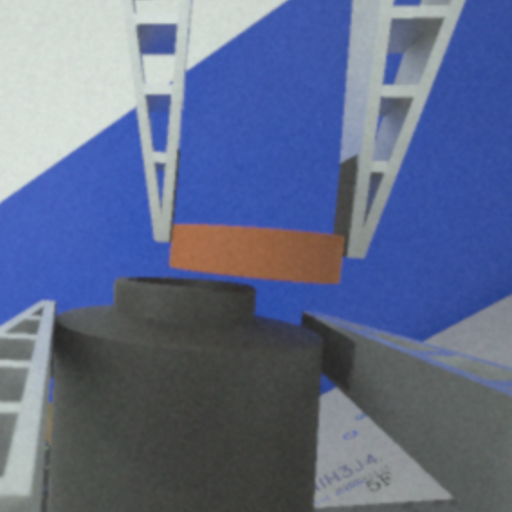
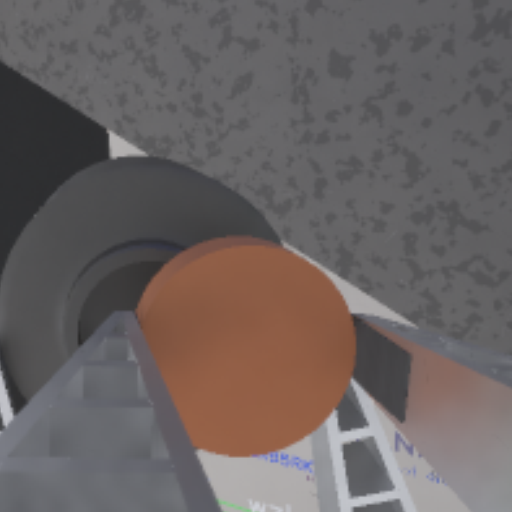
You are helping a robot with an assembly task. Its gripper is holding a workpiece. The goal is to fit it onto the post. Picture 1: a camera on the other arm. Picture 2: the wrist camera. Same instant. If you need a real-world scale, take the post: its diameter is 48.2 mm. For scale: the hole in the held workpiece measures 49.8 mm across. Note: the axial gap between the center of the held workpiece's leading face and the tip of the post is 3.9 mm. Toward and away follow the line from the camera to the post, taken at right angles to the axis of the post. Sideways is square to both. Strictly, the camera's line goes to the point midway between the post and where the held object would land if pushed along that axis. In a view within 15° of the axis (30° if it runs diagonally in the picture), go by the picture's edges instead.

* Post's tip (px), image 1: [183, 281]
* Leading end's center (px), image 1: [249, 274]
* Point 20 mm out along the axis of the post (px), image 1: [185, 224]
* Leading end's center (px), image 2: [233, 336]
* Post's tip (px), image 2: [149, 332]
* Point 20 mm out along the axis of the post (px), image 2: [154, 356]
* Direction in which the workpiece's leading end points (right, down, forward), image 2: [-0.02, -0.19, 0.98]
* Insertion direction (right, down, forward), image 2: [0.03, -0.19, 0.98]
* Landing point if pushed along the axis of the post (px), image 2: [230, 332]
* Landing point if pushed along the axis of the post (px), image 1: [248, 285]
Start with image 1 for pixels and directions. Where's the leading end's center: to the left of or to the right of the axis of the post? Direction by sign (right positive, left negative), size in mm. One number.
21.7
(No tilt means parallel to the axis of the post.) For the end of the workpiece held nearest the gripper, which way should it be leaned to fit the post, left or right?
left
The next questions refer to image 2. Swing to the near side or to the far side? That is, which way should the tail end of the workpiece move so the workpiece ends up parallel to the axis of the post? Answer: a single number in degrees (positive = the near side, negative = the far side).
1
